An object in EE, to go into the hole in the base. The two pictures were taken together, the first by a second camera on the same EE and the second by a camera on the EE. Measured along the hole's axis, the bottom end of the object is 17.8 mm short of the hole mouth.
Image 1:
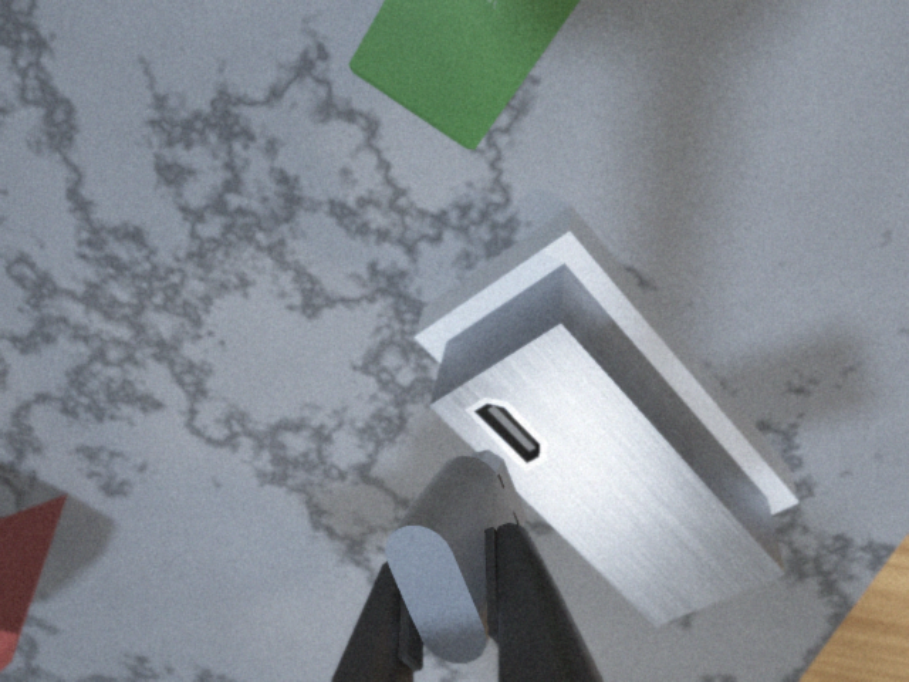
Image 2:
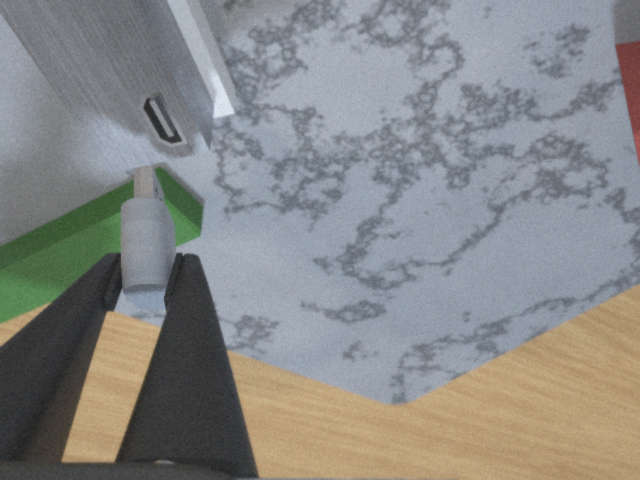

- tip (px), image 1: (502, 490)
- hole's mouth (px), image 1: (511, 431)
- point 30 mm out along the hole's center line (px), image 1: (494, 566)
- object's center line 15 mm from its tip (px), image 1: (470, 540)
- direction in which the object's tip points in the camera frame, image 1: [0.34, -0.30, 0.89]
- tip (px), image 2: (148, 180)
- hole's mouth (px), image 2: (161, 121)
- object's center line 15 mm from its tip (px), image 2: (149, 240)
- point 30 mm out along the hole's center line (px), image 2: (145, 210)
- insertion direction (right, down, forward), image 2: [-0.05, -0.76, 0.65]
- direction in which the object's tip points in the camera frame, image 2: [-0.12, -0.92, 0.37]
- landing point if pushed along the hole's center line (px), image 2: (157, 130)
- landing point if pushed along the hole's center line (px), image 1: (512, 417)
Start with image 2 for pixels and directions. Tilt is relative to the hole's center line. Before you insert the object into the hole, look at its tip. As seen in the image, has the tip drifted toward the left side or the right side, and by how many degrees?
The left side, 10 degrees
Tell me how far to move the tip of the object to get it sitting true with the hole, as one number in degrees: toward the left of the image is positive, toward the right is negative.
-10°
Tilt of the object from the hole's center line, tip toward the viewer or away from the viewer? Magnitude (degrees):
16 deg toward
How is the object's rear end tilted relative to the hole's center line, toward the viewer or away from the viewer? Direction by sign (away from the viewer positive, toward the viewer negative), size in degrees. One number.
16
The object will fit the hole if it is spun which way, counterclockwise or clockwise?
counterclockwise
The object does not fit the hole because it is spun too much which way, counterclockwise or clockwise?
clockwise
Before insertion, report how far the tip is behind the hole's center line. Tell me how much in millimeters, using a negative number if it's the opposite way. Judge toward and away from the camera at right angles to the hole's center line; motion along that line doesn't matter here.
3
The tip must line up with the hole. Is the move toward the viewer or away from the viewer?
toward
